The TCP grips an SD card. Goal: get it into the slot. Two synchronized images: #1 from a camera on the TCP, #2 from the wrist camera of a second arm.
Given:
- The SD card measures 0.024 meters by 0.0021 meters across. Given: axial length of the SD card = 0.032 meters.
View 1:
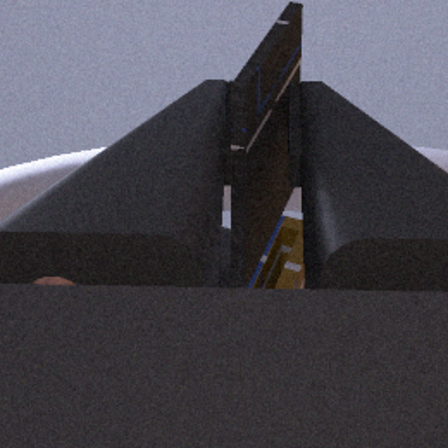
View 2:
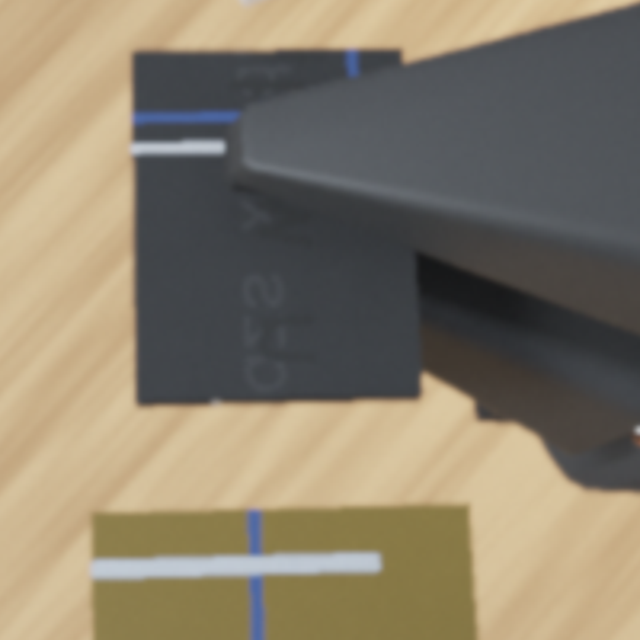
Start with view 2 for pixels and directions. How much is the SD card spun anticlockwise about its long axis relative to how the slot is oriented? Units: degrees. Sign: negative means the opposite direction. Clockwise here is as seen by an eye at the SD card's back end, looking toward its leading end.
0
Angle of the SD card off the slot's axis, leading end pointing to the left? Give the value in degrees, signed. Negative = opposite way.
0
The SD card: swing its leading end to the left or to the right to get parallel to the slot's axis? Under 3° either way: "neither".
neither
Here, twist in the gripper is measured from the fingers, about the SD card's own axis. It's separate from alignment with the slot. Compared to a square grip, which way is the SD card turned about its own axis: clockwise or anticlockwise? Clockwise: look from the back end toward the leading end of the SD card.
clockwise
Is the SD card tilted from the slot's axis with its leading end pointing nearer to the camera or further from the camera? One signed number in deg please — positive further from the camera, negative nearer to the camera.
0
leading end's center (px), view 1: [266, 231]
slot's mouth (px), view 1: [266, 282]
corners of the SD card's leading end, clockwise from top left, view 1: [284, 180], [297, 183], [245, 292], [230, 288]
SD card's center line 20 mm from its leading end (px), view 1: [268, 115]
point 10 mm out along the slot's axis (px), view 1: [267, 229]
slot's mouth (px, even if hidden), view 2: [279, 516]
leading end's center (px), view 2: [279, 401]
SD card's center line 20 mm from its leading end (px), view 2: [271, 178]
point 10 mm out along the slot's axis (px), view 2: [276, 398]
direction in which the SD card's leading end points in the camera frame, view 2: [0.04, 0.96, -0.26]
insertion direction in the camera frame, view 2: [0.03, 0.96, -0.26]
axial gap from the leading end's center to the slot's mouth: 9.7 mm
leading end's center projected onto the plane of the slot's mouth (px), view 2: [283, 516]
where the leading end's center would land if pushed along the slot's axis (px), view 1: [265, 283]
